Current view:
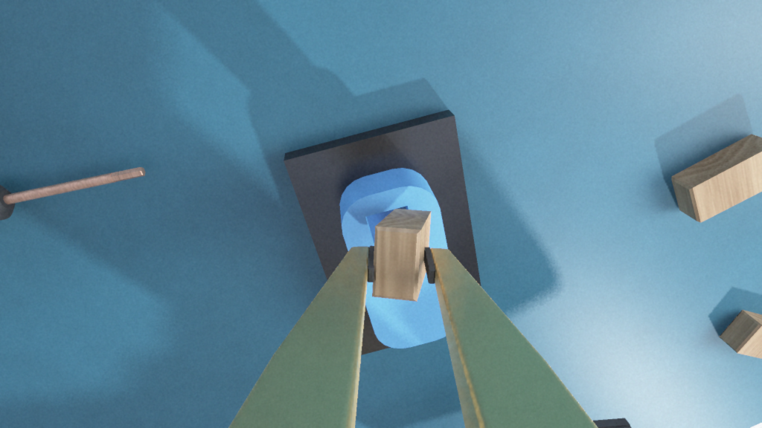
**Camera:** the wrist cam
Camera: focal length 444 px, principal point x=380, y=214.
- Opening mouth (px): x=393, y=237
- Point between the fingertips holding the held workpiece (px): x=399, y=252
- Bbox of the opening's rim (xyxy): [365, 205, 419, 267]
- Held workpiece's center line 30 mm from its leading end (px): x=398, y=259
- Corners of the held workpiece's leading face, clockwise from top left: x=398, y=211, x=428, y=213, x=425, y=263, x=395, y=260
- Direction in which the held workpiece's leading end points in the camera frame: [0.18, -0.14, 0.97]
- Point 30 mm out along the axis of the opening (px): x=408, y=291
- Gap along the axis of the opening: 6.1 mm
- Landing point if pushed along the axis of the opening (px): x=408, y=228
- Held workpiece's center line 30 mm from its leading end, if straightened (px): x=432, y=294
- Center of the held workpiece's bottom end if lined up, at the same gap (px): x=396, y=247
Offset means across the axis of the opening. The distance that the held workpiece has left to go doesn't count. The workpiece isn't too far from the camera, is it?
No, it isn't.
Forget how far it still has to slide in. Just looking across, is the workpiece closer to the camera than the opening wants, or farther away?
closer
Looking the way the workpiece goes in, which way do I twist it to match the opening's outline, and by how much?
Counterclockwise, 15°
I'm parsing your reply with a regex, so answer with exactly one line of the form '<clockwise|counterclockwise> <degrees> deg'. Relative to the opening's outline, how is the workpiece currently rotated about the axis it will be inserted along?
clockwise 15 deg
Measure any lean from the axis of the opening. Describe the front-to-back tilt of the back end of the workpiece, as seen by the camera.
Leaning toward the camera
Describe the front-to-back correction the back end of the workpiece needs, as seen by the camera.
Leaning away from the camera
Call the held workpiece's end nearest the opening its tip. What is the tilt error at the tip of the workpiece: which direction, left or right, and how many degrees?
Right, 11°
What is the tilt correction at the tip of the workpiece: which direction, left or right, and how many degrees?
Left, 11°
